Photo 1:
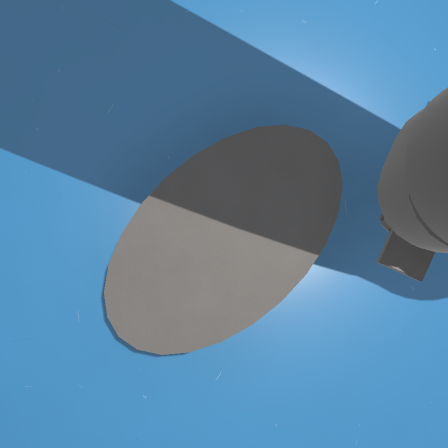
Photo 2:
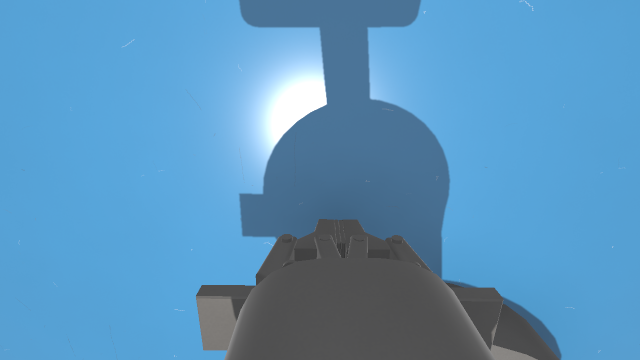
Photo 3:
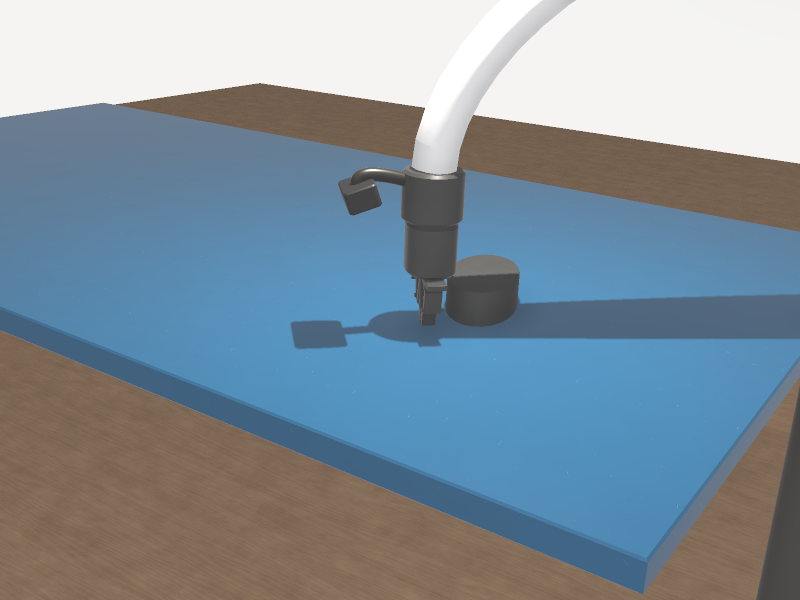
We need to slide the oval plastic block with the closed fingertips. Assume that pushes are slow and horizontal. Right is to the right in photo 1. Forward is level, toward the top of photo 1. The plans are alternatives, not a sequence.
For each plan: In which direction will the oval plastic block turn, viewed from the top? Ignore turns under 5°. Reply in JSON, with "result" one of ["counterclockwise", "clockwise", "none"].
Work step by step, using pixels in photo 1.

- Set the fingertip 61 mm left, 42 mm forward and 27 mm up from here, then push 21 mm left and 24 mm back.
Center of mass: [223, 239]
Path: [294, 96] to [250, 145]
Looking along the push, its line passes 20 mm right of the center of mass.
The fingertip meets that side 47° from head-on, so it slides along it, and the force ends up near the center of mass.
Answer: {"result": "none"}

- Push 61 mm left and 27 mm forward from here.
Center of mass: [223, 239]
Path: [407, 186] to [289, 134]
Looking along the push, its line passes 63 mm right of the center of mass.
Pushing on the right turns it counterclockwise.
Answer: {"result": "counterclockwise"}

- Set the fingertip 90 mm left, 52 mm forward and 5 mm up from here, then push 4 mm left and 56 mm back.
Center of mass: [223, 239]
Path: [234, 84] to [226, 193]
The line of the push goes through the center of mass.
That leaves almost no lever to turn it.
Answer: {"result": "none"}
